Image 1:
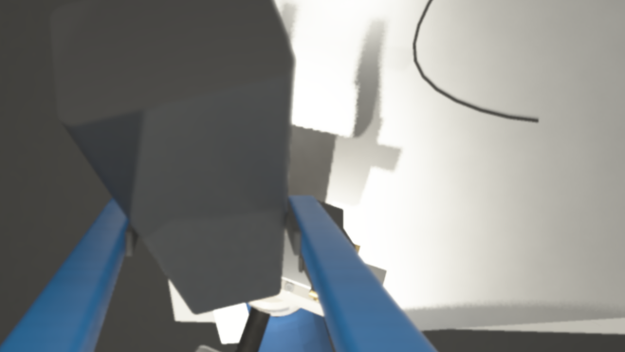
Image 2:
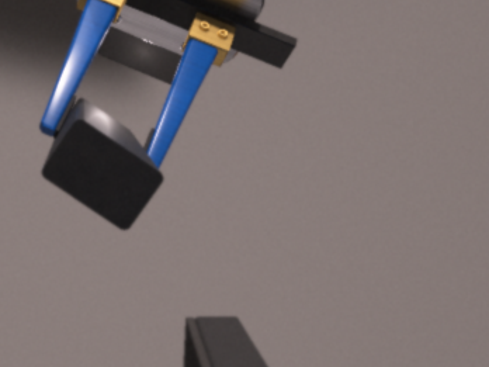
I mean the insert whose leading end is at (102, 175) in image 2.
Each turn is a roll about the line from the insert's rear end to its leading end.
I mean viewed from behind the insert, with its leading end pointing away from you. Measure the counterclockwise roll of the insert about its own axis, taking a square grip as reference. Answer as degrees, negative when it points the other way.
12
